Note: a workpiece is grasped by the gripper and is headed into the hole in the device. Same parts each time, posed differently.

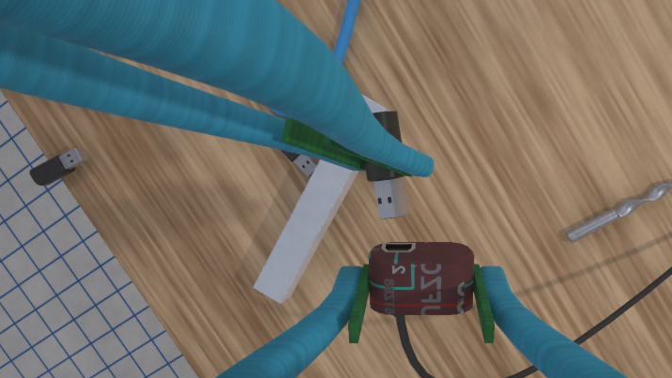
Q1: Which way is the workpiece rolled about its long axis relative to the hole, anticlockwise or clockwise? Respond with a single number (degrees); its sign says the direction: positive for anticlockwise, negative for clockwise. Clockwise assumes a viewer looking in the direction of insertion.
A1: -25

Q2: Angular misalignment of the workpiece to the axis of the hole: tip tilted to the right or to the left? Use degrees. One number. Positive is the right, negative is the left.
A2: 8

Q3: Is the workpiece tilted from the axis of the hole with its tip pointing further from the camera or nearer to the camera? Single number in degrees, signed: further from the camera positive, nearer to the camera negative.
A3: -6

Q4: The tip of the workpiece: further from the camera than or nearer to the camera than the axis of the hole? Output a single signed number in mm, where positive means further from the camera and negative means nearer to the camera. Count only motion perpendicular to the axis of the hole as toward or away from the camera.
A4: -0.5

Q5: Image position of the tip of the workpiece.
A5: (393, 216)

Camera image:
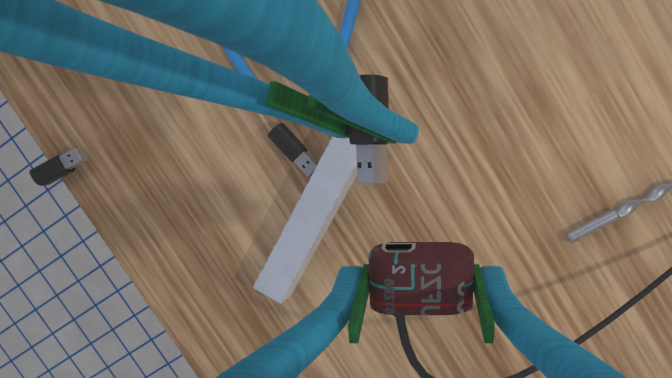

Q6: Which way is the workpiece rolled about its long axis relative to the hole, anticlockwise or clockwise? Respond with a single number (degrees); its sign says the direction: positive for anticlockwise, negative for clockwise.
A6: -25

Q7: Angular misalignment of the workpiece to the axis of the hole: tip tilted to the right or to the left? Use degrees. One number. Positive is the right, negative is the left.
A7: 1

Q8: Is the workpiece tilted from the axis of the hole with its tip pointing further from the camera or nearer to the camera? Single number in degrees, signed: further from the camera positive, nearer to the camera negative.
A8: -6

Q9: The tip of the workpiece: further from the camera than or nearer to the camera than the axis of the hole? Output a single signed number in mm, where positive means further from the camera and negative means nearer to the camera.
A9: 1.7

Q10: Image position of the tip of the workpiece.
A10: (371, 183)

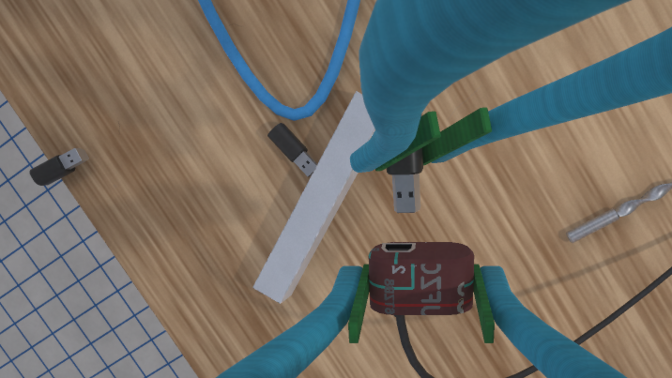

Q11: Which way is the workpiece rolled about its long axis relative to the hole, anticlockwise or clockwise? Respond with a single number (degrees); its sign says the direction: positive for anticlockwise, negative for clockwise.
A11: -4

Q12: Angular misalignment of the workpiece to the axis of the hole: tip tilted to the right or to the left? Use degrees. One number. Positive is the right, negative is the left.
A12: 3

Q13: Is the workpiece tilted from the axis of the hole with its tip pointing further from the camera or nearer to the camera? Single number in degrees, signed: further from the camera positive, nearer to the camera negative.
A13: 1

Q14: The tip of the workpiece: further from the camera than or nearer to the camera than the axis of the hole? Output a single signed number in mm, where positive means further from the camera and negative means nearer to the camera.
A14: -1.2

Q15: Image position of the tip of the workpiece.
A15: (407, 210)

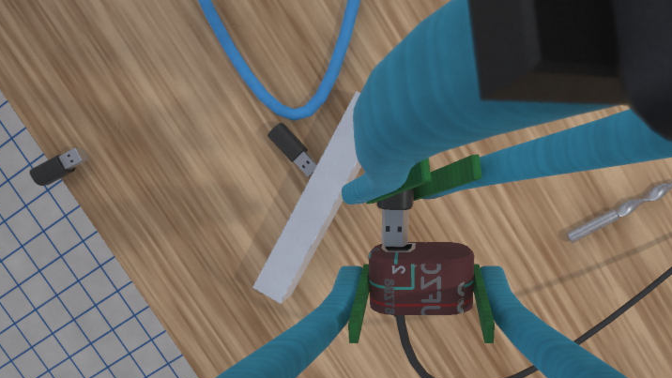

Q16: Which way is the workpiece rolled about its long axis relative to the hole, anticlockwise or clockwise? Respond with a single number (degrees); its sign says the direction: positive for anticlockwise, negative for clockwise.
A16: -3

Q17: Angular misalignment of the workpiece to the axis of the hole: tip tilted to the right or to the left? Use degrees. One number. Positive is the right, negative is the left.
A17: -2

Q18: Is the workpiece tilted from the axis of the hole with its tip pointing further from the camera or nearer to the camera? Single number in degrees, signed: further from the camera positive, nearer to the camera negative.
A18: 0

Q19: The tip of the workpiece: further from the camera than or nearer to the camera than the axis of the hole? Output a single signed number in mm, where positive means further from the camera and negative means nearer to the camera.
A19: -2.3

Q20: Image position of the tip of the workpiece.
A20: (394, 243)

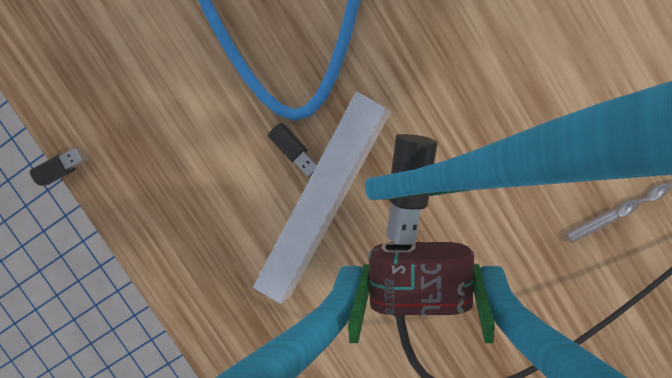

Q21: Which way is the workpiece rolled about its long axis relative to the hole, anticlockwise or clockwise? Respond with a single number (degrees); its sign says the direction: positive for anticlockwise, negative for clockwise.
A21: 25

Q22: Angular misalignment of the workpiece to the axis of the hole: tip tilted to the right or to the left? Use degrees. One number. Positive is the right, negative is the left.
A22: -8

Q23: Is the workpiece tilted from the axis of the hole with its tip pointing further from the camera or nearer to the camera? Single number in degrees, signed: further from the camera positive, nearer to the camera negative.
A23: 6

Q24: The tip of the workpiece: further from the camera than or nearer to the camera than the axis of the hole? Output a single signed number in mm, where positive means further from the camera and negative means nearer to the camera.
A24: -4.7

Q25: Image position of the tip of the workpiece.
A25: (402, 240)

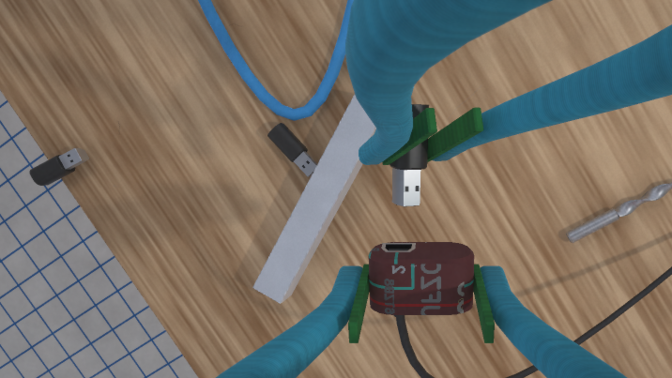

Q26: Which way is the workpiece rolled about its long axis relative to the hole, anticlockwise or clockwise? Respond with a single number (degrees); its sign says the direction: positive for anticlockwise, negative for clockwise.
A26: 23

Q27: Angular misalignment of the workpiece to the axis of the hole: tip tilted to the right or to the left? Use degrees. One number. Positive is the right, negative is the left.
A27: -2

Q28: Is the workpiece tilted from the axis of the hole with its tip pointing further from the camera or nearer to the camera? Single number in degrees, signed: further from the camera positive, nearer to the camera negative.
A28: 0

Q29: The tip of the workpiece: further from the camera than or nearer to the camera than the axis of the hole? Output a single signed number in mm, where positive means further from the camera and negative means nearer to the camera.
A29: 7.1

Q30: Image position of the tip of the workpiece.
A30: (407, 204)

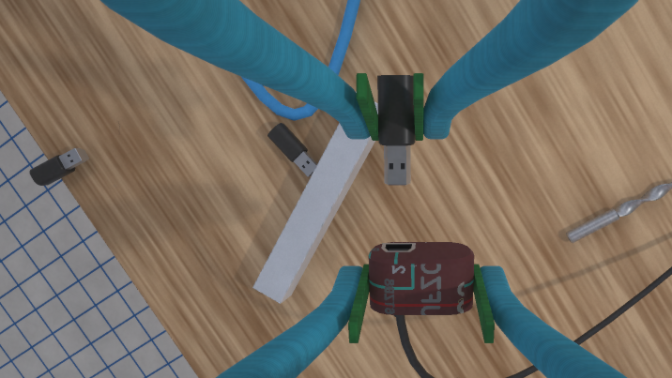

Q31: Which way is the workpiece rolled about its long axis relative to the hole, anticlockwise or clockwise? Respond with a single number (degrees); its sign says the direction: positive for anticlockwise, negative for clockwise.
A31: 0

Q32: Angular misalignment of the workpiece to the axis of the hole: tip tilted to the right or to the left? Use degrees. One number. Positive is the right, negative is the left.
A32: 0

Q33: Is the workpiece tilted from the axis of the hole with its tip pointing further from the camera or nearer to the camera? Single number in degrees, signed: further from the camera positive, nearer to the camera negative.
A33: 0

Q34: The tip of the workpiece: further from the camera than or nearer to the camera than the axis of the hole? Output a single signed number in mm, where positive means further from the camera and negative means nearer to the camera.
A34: 0.0

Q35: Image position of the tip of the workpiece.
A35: (397, 183)

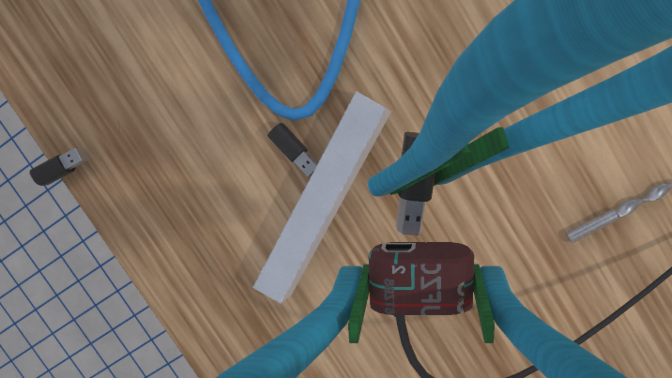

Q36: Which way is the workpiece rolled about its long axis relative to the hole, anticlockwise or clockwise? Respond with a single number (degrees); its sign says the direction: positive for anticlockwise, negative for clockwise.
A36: 10

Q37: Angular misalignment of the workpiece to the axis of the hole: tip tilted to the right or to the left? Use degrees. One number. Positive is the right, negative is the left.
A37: -8

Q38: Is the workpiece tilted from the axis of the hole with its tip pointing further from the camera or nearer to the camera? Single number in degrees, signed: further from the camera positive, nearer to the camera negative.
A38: 4

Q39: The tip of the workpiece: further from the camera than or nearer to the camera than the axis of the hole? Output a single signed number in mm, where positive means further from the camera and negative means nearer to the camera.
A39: 7.5

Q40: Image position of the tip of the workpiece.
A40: (408, 231)
